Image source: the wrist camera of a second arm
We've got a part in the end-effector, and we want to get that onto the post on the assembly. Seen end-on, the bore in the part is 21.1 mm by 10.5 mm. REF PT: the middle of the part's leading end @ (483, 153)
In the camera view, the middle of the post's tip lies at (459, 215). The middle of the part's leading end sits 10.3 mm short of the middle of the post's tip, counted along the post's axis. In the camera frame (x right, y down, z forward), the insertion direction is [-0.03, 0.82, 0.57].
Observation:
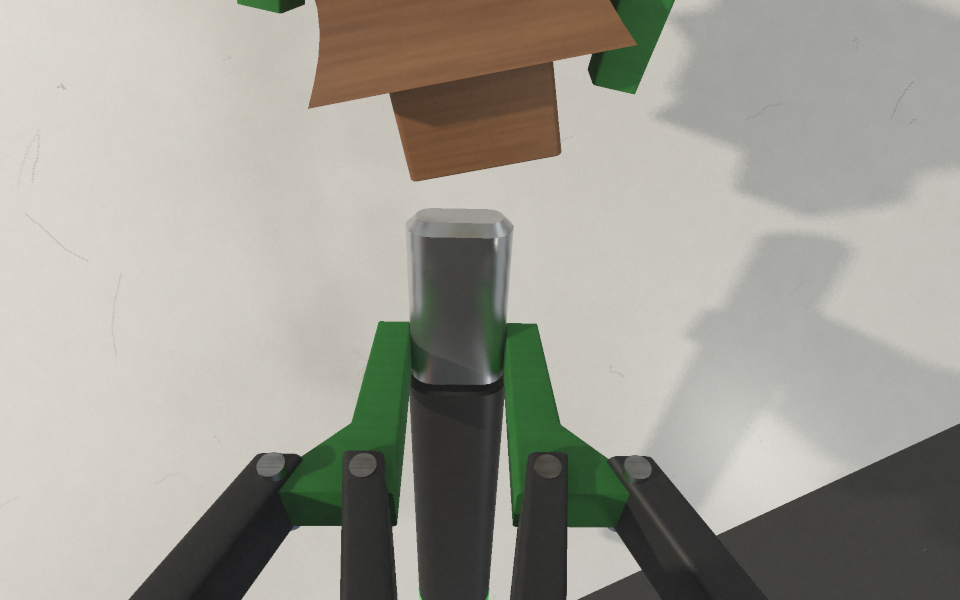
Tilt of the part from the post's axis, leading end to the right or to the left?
Right
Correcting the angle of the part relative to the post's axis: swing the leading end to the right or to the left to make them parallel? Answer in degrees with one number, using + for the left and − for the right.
12
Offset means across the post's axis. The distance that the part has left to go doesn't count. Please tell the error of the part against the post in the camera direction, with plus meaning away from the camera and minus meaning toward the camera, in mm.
+5 mm
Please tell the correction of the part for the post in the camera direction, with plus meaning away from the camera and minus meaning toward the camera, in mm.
-5 mm
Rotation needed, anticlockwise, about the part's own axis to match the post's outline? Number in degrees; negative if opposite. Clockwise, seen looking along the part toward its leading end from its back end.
-1
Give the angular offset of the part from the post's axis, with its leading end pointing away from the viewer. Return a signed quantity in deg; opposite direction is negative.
0
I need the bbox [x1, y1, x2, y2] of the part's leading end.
[410, 126, 562, 183]
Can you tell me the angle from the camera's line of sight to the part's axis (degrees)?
70°
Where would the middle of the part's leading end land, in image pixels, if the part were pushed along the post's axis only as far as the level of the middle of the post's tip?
(481, 204)
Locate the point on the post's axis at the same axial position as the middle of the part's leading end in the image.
(460, 163)
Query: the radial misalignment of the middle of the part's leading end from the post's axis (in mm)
7 mm
